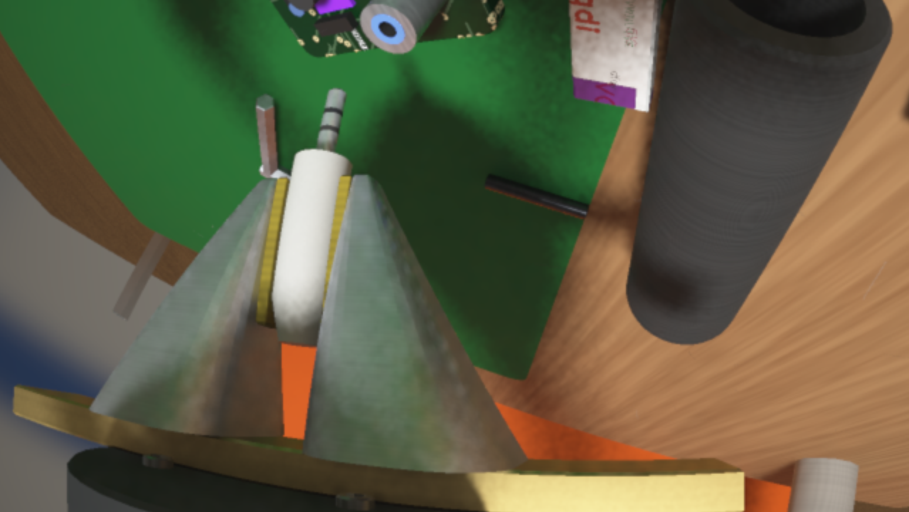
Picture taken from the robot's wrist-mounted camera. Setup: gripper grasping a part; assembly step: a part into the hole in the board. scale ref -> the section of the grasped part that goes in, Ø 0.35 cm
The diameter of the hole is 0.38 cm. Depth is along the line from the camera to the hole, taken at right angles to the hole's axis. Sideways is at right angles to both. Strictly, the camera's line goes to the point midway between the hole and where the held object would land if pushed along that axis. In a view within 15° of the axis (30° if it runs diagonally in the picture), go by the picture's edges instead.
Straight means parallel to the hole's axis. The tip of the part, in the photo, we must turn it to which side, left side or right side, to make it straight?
right
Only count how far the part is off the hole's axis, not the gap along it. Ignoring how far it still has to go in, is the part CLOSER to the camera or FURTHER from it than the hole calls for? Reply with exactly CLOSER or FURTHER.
FURTHER
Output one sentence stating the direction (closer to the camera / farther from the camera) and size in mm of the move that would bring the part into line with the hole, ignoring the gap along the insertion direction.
Move it 9.8 mm closer to the camera.
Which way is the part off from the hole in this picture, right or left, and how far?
Left, 0.6 mm
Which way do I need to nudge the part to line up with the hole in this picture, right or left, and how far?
Right, 0.6 mm
